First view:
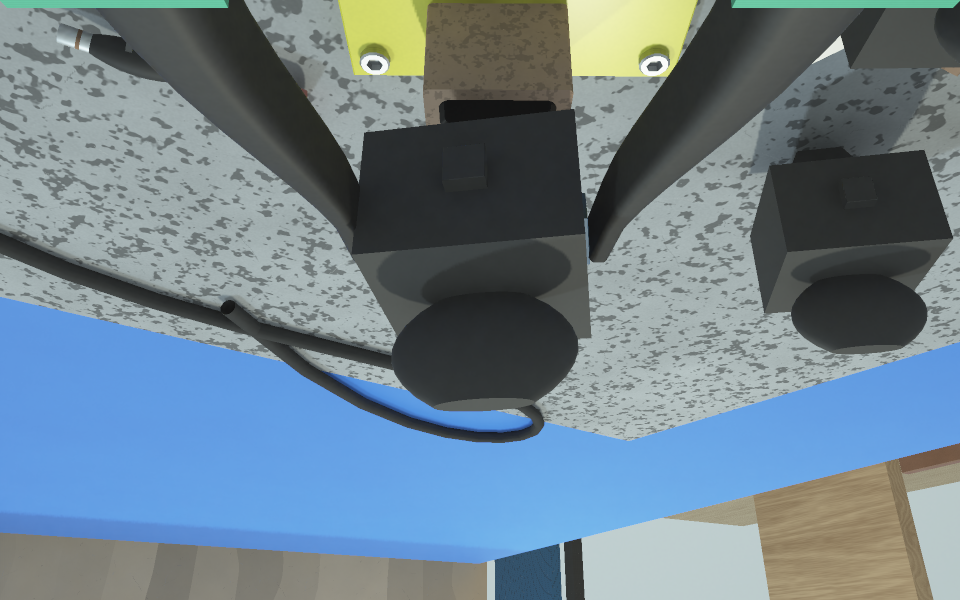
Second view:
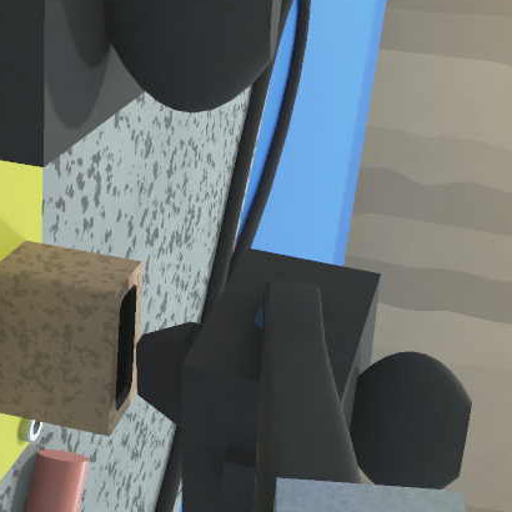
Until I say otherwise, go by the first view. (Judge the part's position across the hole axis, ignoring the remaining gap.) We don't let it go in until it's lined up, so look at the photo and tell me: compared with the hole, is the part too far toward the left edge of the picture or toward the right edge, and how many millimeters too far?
Toward the left edge, 2.8 mm
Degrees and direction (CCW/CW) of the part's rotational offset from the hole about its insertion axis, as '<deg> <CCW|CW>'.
9 CCW
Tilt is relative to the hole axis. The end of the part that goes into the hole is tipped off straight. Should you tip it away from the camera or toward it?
toward
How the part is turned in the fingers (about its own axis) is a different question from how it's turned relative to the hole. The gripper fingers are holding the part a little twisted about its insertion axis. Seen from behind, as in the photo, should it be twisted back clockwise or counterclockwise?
Clockwise
